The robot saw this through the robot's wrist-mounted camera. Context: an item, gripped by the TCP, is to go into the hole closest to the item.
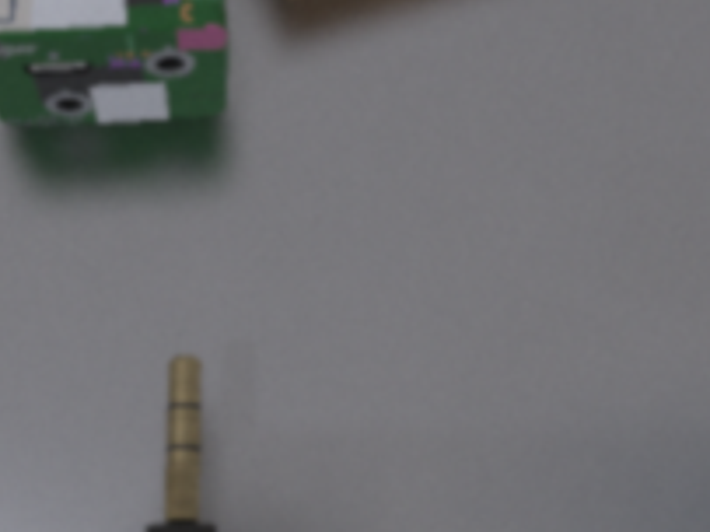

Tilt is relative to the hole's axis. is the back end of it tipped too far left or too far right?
left

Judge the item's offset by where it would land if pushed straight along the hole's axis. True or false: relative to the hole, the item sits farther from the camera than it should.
True
